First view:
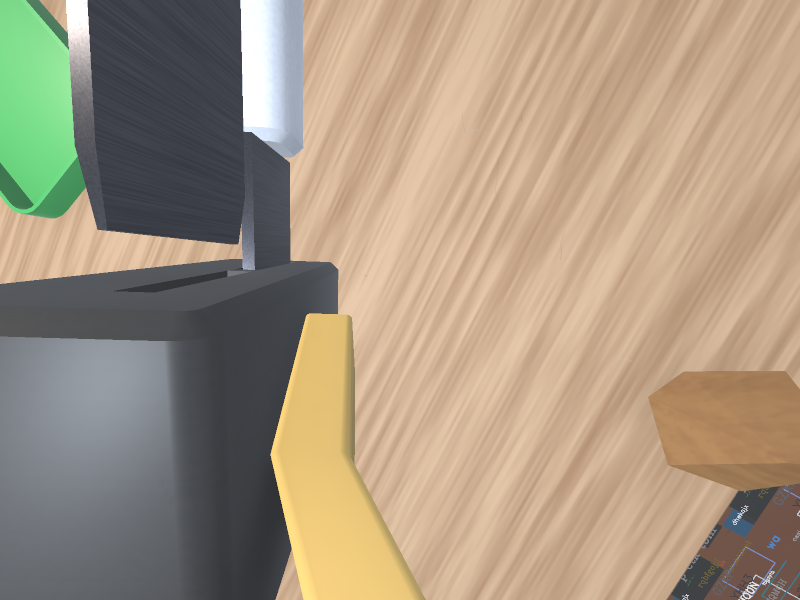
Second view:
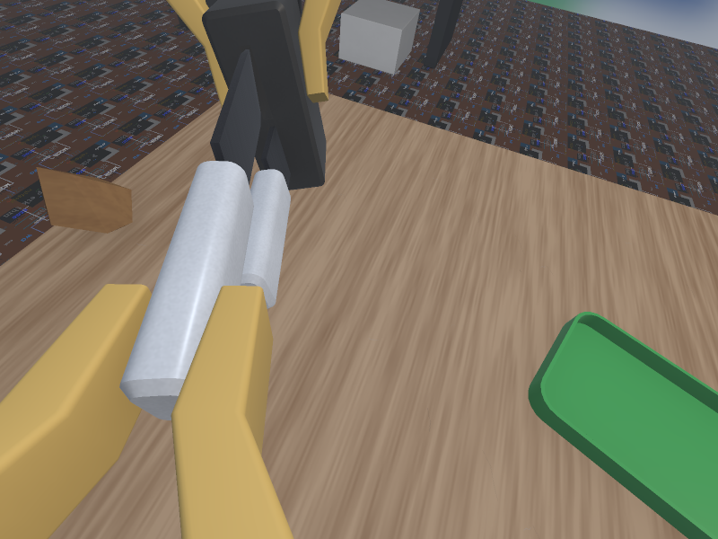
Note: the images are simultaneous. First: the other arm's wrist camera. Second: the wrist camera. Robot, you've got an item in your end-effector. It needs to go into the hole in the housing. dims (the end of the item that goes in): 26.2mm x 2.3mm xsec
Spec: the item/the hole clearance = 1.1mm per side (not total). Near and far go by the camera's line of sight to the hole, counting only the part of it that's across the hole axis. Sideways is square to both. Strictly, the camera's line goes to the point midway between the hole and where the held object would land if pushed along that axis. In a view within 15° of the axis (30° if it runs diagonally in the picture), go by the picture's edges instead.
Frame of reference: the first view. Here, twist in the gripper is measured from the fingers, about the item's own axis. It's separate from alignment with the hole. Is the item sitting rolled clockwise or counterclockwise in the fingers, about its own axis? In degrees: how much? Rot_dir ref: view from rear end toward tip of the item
0 degrees

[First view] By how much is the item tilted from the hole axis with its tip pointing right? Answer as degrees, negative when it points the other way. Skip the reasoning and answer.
-1

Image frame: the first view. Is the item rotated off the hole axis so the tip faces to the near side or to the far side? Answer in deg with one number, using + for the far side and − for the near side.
-4

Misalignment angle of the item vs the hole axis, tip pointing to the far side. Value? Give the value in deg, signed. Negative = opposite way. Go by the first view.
-4

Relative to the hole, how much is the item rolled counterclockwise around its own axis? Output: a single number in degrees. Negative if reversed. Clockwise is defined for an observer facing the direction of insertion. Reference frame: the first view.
-10

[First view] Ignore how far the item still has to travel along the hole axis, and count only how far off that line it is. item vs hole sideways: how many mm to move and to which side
1.7 mm, right

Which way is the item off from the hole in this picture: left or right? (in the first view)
left

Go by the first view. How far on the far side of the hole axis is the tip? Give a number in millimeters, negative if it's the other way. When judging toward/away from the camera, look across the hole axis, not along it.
-2.2
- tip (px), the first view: (184, 238)
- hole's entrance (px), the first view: (200, 278)
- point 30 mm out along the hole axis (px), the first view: (190, 50)
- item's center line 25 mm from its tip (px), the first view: (177, 41)
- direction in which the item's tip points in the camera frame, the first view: [-0.01, 1.00, 0.09]
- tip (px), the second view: (253, 83)
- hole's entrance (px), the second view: (257, 85)
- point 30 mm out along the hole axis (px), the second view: (244, 118)
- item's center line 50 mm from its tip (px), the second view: (234, 158)
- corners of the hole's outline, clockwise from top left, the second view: (238, 46), (250, 44), (273, 118), (263, 120)
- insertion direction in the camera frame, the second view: [-0.04, -0.75, 0.66]
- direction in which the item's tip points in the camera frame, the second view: [-0.07, -0.79, 0.60]
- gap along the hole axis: 5.6 mm
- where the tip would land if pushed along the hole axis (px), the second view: (256, 77)
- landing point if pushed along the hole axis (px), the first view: (186, 280)
